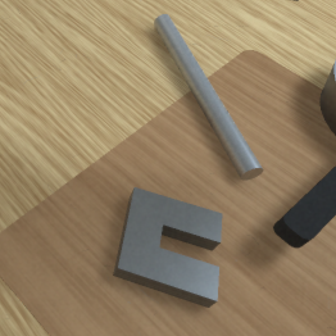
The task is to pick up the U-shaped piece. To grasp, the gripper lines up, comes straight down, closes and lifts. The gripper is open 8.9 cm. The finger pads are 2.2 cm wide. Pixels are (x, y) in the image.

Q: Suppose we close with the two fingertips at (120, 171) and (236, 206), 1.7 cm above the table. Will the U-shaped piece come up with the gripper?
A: No
